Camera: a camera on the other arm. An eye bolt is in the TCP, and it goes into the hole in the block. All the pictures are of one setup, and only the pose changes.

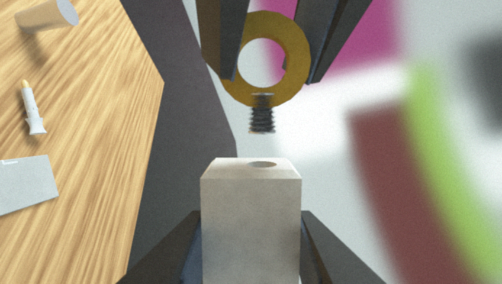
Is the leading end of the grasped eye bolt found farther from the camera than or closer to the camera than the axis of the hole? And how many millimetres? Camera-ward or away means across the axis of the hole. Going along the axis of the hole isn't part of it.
0.0 mm

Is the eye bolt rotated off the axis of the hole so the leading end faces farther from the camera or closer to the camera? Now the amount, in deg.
0°

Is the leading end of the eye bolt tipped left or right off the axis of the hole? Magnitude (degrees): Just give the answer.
0°

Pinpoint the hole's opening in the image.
(261, 164)

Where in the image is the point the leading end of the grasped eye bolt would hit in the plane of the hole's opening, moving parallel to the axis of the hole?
(261, 164)

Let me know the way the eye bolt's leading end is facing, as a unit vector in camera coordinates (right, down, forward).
[0.00, 0.99, 0.14]

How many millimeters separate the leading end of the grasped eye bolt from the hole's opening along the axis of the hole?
10.8 mm

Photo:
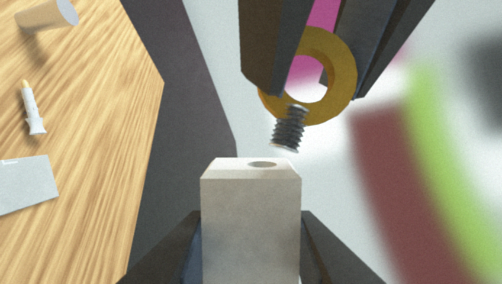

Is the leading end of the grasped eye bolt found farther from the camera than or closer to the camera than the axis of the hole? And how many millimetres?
Closer, 9.4 mm

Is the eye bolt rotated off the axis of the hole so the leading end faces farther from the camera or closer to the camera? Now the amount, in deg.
Closer, 13°

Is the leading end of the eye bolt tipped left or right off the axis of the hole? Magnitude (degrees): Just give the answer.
Left, 16°

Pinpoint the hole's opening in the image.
(261, 164)

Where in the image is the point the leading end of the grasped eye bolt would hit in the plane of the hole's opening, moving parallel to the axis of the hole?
(282, 171)

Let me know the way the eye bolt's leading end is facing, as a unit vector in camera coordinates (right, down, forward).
[-0.30, 0.95, -0.06]

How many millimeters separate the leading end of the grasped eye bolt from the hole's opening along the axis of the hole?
6.8 mm

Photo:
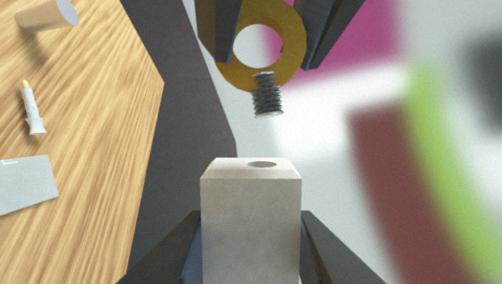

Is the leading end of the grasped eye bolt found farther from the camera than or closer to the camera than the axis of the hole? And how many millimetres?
Closer, 3.9 mm

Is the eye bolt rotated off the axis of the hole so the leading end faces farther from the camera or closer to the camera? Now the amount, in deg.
Closer, 8°

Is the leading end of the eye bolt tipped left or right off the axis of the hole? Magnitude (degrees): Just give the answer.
Right, 10°

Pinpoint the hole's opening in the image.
(261, 164)

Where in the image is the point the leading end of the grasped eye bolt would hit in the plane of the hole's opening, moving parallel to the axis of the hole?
(269, 166)

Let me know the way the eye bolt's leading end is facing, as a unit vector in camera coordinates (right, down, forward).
[0.16, 0.99, -0.02]

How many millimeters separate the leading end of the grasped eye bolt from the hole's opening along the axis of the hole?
16.6 mm

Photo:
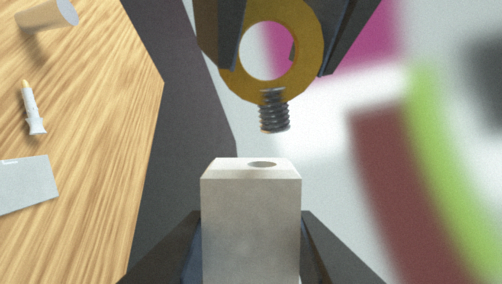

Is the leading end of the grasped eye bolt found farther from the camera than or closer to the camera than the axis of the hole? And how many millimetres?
Closer, 6.8 mm

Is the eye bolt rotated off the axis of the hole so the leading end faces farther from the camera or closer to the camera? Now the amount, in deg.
Farther, 10°

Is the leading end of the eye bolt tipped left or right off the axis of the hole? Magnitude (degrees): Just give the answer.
Right, 6°

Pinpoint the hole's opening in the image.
(261, 164)

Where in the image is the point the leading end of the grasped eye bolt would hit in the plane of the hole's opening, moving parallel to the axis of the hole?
(275, 169)

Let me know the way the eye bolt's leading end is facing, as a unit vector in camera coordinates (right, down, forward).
[0.12, 0.95, 0.30]

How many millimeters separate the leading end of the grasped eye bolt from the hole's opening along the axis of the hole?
12.5 mm
